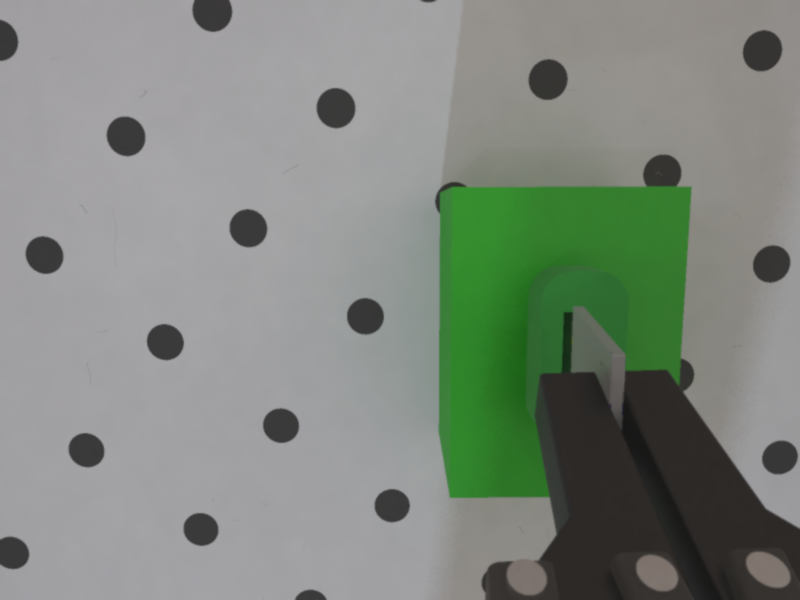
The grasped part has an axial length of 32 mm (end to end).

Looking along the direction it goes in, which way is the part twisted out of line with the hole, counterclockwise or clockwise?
It's twisted 1.6° counterclockwise out of line.
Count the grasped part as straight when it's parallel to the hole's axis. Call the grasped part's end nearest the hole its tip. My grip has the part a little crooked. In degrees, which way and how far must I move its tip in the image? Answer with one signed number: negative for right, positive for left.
4.6°
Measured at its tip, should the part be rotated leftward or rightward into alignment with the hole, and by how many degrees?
Leftward, 4.6°
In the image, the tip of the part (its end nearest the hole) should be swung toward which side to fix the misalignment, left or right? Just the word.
left
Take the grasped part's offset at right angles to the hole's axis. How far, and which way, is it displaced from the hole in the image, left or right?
1 mm left
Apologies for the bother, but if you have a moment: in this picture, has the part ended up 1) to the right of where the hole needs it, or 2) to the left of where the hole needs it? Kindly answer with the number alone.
2
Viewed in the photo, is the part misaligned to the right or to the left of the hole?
Left
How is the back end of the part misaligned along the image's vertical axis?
Tilted down
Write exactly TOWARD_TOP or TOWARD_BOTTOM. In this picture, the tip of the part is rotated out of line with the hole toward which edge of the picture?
TOWARD_TOP
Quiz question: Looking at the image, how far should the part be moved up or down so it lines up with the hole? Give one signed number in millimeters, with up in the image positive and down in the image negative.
-3 mm
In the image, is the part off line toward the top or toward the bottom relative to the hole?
Toward the top
